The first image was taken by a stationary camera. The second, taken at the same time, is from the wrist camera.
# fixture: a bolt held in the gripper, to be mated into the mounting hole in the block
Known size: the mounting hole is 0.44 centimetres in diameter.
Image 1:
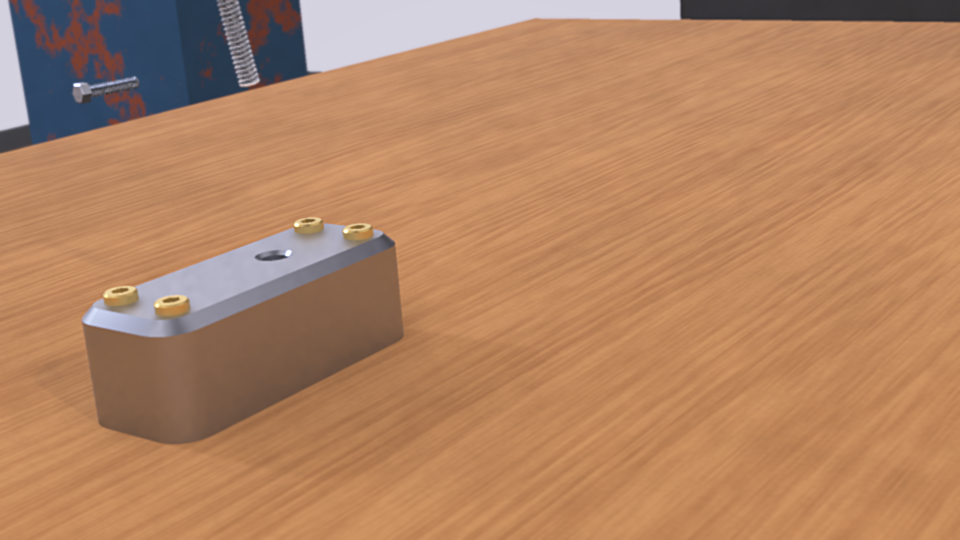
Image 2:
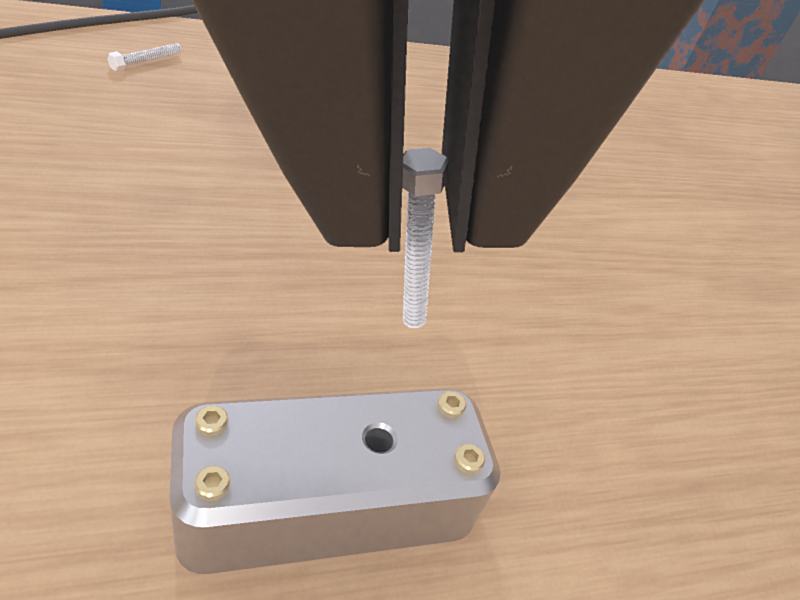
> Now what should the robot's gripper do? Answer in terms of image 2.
Tilt the bolt's tail end 9° to the right and 3° further from the camera, pivoting on its tip. Shift the bolt 0.08 cm nearer to the camera. Then slide it straight in.
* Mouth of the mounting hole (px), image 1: (273, 255)
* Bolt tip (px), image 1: (249, 83)
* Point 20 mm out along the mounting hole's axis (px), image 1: (257, 119)
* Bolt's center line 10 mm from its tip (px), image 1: (231, 14)
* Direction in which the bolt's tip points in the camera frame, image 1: [0.19, 0.90, 0.40]
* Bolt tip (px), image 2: (414, 320)
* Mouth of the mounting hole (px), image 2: (379, 438)
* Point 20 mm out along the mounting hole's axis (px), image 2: (406, 351)
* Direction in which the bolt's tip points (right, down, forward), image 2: [-0.03, 0.72, 0.69]
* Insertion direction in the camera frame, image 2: [-0.20, 0.71, 0.67]
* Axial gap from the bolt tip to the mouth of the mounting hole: 2.50 cm
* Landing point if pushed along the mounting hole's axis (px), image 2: (379, 433)
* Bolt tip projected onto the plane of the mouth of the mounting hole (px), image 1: (270, 254)
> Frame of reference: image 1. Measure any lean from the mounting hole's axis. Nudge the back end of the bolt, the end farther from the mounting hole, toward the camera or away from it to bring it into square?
Away from it
